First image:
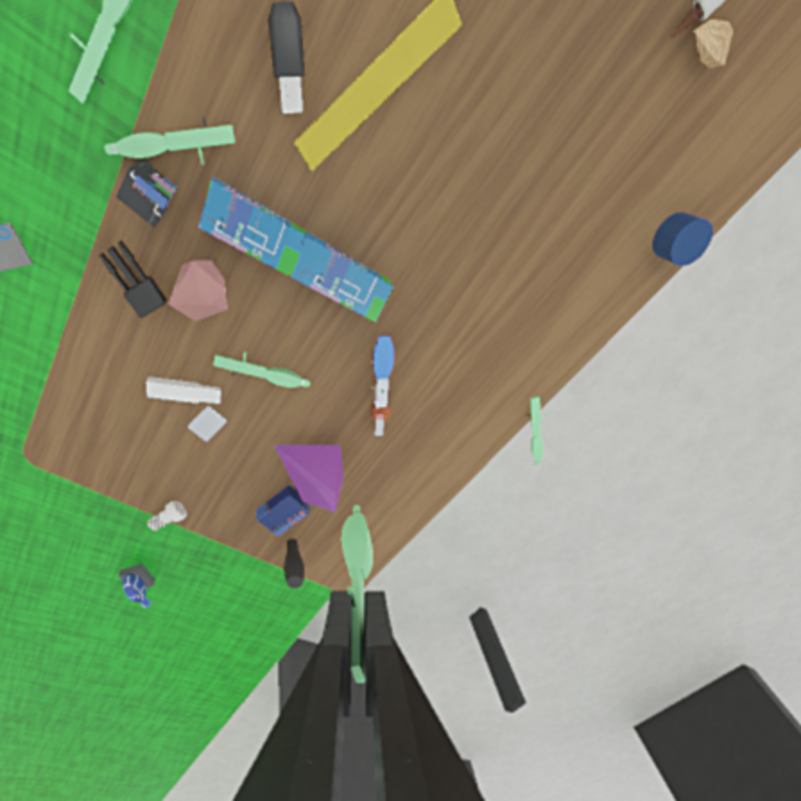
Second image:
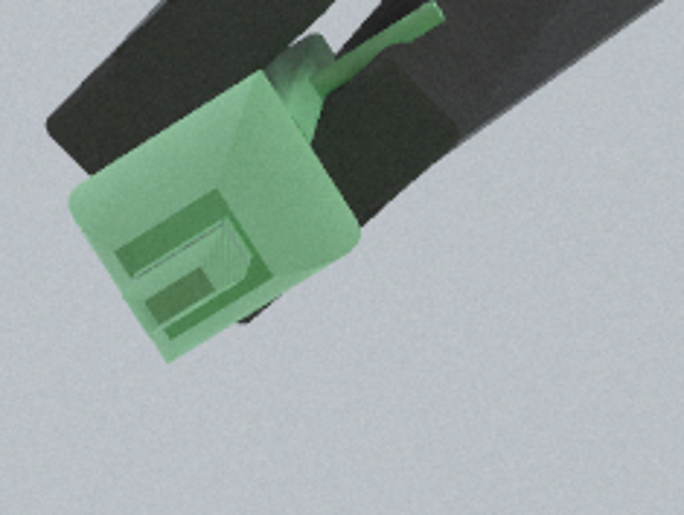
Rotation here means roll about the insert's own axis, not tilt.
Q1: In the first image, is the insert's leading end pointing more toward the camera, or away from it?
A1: Away
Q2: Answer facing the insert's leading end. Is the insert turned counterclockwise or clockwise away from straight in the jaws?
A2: Clockwise
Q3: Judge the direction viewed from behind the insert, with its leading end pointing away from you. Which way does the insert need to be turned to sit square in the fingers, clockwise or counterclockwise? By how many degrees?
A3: Clockwise, 12°
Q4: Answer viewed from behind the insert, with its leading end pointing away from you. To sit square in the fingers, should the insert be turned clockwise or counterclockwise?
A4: Clockwise
